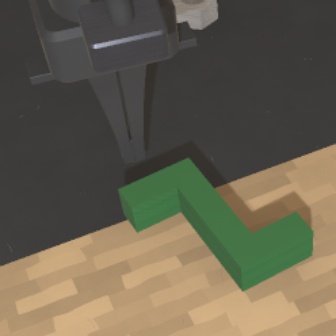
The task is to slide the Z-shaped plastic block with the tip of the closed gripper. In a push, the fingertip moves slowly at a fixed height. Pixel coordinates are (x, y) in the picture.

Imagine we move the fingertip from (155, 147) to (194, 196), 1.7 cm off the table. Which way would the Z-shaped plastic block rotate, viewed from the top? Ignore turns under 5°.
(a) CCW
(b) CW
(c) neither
c

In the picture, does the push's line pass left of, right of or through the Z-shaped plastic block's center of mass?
Through it

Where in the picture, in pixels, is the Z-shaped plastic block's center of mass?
(214, 222)

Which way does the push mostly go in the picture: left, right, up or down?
down
